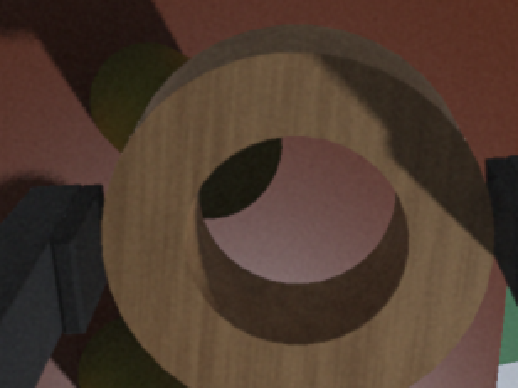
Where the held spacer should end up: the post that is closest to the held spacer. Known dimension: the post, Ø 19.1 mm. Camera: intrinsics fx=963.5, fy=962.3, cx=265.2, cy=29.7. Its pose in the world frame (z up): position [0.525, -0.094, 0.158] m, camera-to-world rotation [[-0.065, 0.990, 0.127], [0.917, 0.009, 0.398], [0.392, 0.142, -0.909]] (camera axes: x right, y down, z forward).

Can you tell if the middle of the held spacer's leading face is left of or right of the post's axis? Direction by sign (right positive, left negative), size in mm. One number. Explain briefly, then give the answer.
Leading end at [296, 192], post at [218, 151]
Gap along the axis ≈ 11.8 mm
Pushed straight on, it lands at [261, 167]
Its miss has a component of 42.8 px right
Scale that way ≈ 6.8 px/mm
Offset = 42.8 / 6.8 = 6.3 mm
Answer: +6.3
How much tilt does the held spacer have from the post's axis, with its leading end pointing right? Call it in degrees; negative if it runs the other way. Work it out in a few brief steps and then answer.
Leading end at [296, 192]
10 mm back along its center line: [296, 223]
If it were straight, that would be at [332, 217]
The difference has a component of 32.5 px left
At about 7.69 px/mm, that's 32.5 / 7.69 = 4.2 mm
Its back end leans asin(4.2 / 10) = 25° that way, so its leading end points right
Answer: +25
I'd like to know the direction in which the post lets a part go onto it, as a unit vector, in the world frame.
[0.00, 0.00, -1.00]
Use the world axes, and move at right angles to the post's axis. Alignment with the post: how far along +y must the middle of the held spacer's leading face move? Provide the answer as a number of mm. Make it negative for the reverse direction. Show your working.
Move right ≈ -6.3 mm, along [-0.07, 1.00, 0.00]
Move down in the image ≈ -3.0 mm, along [1.00, 0.07, 0.00]
y: -6.3 × 1.0 + -3.0 × 0.07 = -6.5 mm
Answer: -6.5
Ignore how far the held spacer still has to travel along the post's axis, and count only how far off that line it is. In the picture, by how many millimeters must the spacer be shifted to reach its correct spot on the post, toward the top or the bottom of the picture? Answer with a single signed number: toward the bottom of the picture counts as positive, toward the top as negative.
-3.0 mm
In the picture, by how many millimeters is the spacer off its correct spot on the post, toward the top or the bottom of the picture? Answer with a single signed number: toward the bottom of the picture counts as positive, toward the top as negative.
+3.0 mm
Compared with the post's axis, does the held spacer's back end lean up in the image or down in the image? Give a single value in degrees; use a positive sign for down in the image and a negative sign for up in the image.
+3
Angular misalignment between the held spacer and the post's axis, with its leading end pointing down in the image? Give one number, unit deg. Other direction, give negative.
-3
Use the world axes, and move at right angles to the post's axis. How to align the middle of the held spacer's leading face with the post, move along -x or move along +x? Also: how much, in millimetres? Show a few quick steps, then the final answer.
Move right ≈ -6.3 mm, along [-0.07, 1.00, 0.00]
Move down in the image ≈ -3.0 mm, along [1.00, 0.07, 0.00]
x: -6.3 × -0.07 + -3.0 × 1.0 = -2.6 mm
Answer: 2.6 mm -x
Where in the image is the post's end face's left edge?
[151, 159]
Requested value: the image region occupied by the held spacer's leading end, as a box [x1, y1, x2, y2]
[126, 24, 470, 349]
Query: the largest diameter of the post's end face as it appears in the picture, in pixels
140
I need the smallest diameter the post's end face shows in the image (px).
125
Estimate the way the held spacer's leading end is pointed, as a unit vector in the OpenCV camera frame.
[0.03, -0.21, 0.98]
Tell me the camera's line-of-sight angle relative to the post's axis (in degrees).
26
